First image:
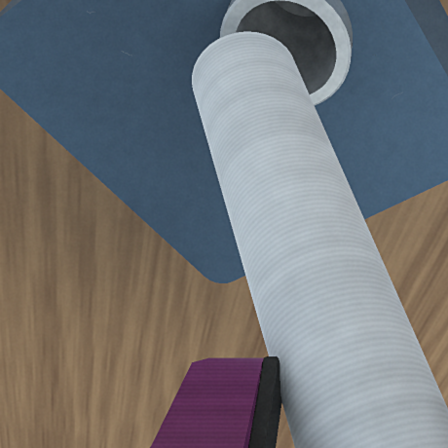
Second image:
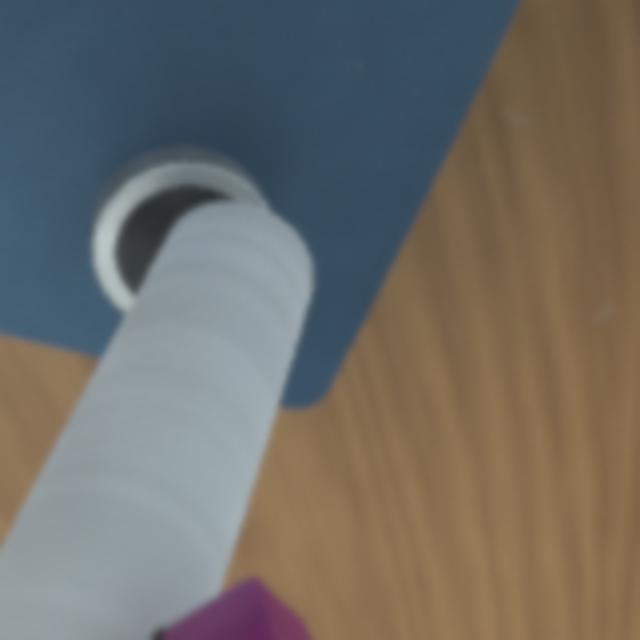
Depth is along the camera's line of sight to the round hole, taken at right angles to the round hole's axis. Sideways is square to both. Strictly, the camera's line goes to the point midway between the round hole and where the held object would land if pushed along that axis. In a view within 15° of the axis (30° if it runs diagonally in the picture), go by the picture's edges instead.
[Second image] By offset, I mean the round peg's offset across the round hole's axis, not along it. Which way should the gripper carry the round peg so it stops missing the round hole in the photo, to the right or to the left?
It should carry it to the left.

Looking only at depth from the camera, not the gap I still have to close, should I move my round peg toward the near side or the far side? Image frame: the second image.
Toward the far side.

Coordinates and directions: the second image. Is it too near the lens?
Yes

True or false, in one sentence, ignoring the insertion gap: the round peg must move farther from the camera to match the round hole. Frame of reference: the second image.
True, it must move farther from the camera.

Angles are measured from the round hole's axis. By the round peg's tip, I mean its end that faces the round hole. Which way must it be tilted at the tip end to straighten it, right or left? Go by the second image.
left

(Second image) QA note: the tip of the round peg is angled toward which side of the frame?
Right
